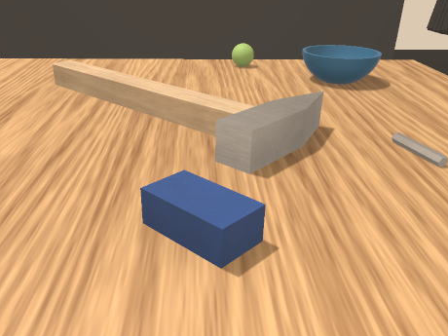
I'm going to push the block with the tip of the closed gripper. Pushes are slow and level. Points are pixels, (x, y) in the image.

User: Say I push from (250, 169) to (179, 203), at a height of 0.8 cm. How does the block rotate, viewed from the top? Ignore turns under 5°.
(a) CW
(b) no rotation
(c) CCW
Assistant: c
